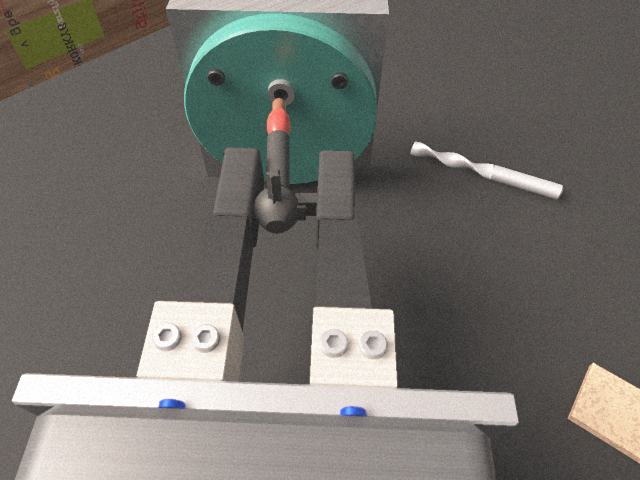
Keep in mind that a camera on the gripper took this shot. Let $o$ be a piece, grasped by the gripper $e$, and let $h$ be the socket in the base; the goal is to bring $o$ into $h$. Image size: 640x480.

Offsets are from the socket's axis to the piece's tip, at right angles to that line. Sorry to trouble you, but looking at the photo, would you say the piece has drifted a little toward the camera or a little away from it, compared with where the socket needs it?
toward
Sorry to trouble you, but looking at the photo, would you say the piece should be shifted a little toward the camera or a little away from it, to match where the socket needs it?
away
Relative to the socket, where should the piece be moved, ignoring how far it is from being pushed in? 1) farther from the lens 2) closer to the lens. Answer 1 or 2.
1
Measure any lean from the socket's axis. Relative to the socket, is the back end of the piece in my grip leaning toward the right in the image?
Yes
